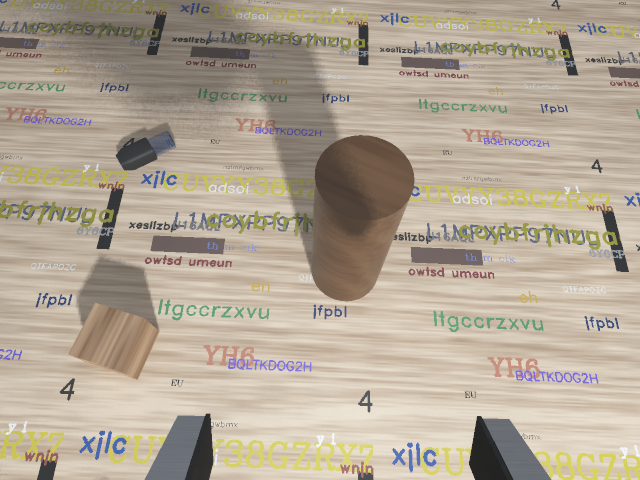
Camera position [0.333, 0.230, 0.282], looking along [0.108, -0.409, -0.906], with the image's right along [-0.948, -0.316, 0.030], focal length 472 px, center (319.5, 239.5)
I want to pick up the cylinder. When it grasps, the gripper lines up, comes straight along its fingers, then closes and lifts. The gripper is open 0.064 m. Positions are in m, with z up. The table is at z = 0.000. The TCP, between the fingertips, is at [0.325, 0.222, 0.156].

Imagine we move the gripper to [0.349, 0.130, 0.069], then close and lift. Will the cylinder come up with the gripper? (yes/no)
yes
